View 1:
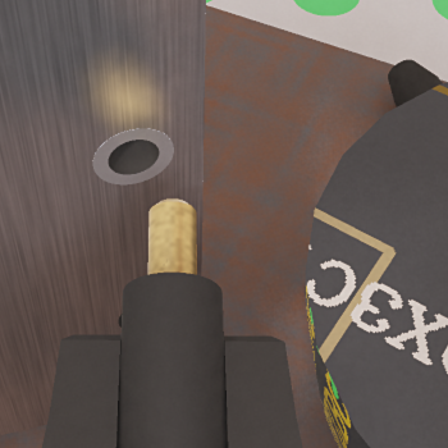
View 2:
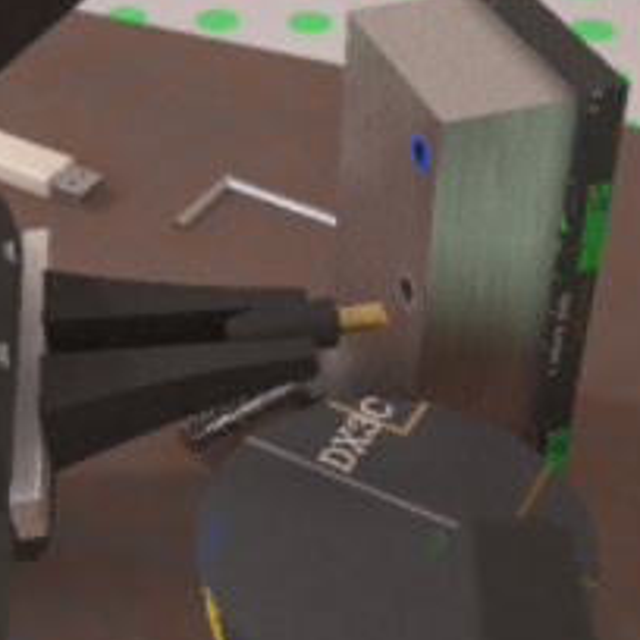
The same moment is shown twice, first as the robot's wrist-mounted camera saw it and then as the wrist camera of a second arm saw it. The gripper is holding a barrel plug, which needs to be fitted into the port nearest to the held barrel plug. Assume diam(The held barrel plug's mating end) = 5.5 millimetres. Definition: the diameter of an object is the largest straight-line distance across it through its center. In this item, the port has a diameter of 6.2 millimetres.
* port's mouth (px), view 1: (133, 157)
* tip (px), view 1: (172, 207)
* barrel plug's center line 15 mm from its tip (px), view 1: (172, 328)
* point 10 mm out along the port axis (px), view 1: (153, 223)
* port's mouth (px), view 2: (407, 290)
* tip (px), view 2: (385, 314)
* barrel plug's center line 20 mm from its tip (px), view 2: (294, 327)
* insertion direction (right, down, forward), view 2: [0.95, -0.18, 0.24]
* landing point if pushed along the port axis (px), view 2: (412, 309)
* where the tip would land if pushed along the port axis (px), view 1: (159, 166)

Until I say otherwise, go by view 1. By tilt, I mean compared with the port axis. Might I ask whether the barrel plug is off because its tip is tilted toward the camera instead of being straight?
Yes

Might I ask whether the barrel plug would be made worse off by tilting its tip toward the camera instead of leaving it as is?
Yes

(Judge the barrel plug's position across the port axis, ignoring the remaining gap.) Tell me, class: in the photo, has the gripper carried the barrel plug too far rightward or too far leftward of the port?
It has carried it too far rightward.

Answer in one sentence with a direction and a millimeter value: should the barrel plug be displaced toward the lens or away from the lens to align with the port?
It should be displaced 3.2 mm toward the lens.

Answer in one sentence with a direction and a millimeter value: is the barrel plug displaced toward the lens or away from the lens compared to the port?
It is displaced 3.2 mm away from the lens.

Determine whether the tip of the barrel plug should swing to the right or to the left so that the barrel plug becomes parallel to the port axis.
left
